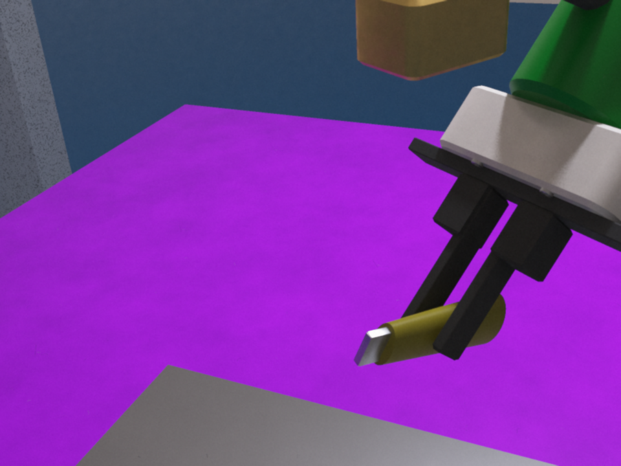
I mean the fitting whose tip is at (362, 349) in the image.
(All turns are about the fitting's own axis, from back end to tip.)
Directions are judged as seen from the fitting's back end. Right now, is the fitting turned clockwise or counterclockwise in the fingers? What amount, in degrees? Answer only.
counterclockwise, 16°
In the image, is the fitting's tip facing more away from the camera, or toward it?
toward
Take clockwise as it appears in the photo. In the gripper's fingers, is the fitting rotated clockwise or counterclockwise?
clockwise
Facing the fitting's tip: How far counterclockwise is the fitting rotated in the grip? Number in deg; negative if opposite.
-16
